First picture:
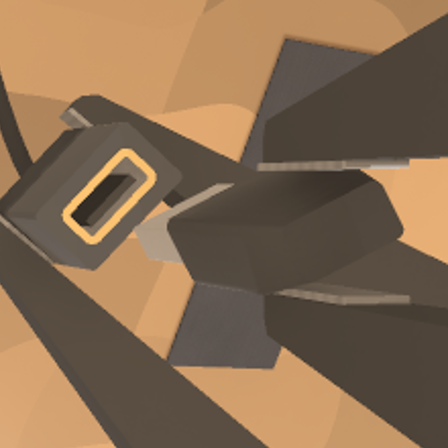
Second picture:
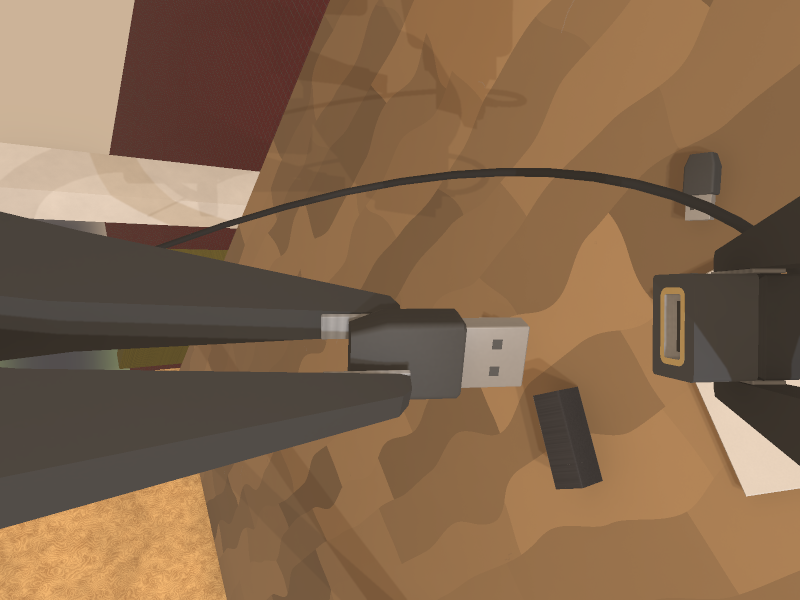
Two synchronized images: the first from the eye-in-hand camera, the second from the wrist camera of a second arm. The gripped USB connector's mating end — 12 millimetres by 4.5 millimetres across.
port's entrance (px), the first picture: (109, 196)
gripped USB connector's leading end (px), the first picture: (183, 221)
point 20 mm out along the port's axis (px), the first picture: (173, 197)
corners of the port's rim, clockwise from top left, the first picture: (125, 155), (149, 177), (92, 237), (68, 215)
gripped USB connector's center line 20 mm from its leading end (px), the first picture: (275, 227)
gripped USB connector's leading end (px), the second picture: (521, 351)
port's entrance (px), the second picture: (672, 326)
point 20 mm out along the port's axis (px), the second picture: (573, 327)
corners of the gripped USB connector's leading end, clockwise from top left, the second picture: (521, 316), (530, 326), (522, 386), (513, 375)
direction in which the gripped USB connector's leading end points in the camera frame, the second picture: [0.99, 0.00, 0.16]
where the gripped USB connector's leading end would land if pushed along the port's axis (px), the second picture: (670, 349)
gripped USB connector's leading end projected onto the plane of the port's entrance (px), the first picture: (86, 215)

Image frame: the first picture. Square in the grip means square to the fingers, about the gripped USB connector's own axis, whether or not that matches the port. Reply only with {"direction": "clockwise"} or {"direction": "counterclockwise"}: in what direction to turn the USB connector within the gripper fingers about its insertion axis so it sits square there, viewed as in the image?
{"direction": "clockwise"}

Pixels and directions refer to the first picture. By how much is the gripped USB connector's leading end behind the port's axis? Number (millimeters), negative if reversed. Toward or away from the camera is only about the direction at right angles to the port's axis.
-3

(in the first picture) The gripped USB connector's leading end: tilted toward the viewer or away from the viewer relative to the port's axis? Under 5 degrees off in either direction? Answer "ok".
ok

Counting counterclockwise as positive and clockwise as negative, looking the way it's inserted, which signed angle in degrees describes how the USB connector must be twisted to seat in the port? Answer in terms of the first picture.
19°

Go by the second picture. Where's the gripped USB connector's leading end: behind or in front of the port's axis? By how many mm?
1 mm behind

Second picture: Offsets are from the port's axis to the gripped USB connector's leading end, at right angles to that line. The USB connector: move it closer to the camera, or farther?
Closer
